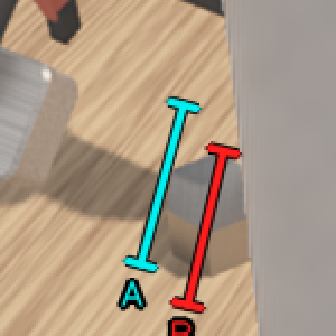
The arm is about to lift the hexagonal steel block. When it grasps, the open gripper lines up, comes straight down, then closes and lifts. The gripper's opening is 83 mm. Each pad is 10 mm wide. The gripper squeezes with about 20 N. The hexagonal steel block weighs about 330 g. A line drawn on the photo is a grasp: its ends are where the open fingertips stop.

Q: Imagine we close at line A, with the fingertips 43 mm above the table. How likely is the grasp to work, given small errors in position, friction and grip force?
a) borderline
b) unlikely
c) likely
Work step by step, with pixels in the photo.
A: Open fingertips: (140, 264) and (183, 105)
Way in: clear.
Between the pads: nothing. They close 7 mm short of it.
Answer: b
